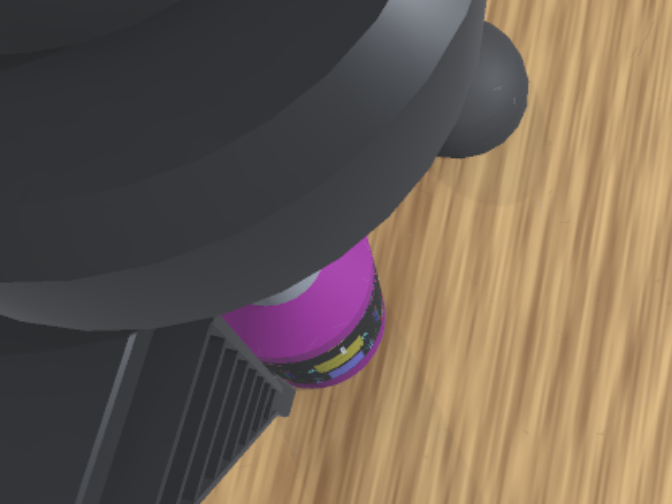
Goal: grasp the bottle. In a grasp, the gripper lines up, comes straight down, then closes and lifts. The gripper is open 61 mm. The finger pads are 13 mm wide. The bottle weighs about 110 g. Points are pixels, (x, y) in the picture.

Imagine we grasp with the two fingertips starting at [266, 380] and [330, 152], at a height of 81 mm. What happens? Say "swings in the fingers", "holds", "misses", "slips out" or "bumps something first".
holds
